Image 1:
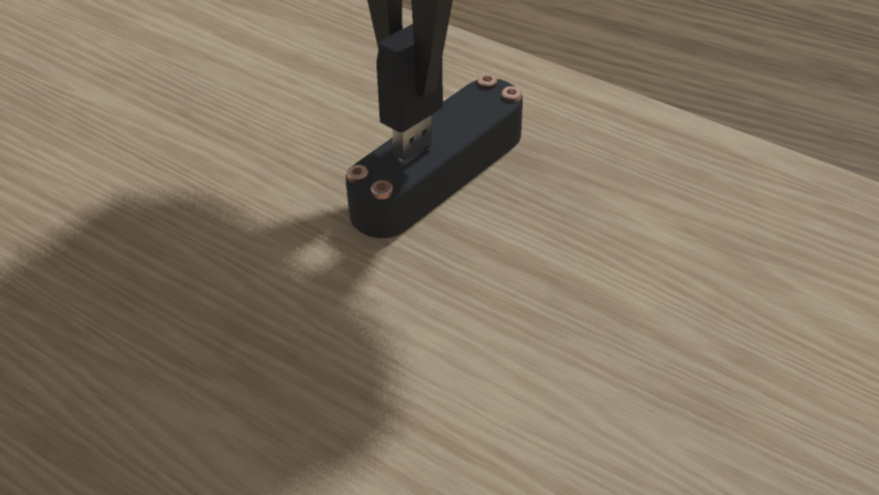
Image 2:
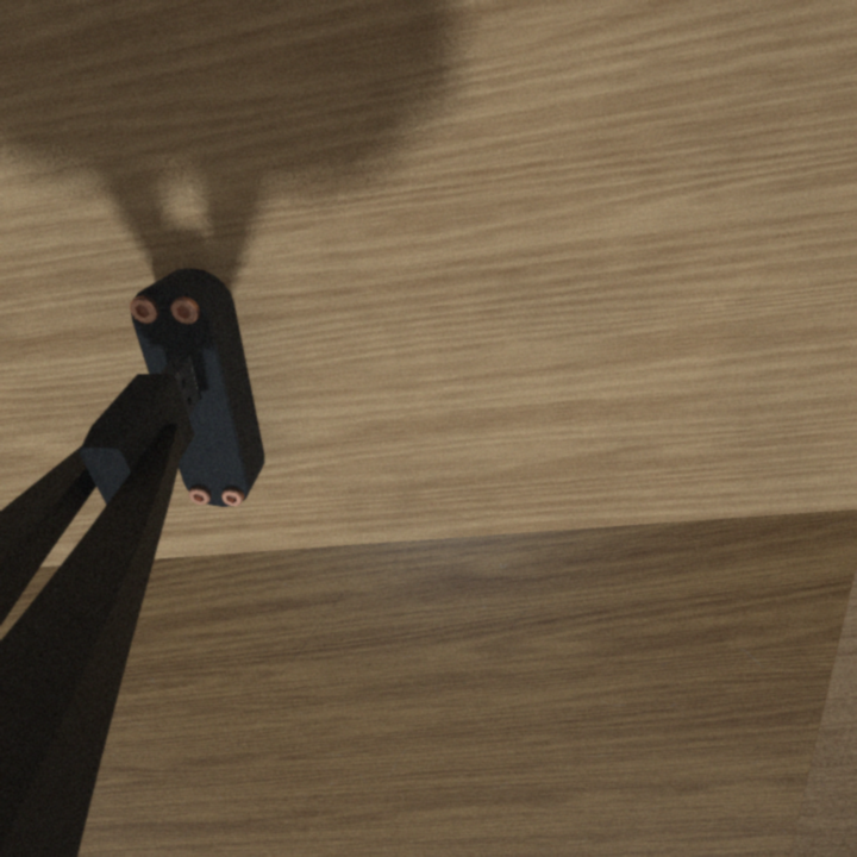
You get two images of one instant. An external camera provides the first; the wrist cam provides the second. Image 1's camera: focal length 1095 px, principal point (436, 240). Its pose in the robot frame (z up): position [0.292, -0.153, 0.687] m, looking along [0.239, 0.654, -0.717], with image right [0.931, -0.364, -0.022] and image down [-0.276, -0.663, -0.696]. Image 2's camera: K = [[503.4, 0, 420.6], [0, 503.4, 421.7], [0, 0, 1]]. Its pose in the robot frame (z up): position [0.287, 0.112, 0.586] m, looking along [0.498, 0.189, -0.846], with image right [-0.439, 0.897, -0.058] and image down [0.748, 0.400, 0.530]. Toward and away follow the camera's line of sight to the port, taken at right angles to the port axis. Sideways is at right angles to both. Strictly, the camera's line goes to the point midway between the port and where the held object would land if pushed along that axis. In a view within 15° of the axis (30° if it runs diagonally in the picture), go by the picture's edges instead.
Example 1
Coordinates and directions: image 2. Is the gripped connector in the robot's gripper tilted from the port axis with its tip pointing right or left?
Left
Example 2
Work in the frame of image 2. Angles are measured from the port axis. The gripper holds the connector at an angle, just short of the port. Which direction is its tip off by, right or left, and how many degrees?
Left, 5 degrees
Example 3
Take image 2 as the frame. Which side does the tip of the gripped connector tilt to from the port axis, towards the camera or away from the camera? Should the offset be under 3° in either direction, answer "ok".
ok
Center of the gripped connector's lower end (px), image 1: (412, 149)
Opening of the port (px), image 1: (412, 151)
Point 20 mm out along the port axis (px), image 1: (410, 97)
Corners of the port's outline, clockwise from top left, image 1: (392, 157), (421, 136), (433, 144), (404, 165)
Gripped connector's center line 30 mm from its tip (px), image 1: (409, 60)
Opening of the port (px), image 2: (187, 378)
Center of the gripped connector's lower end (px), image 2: (186, 379)
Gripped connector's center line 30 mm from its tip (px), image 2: (132, 455)
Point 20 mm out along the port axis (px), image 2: (147, 419)
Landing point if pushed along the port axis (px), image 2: (187, 378)
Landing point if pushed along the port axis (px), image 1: (413, 150)
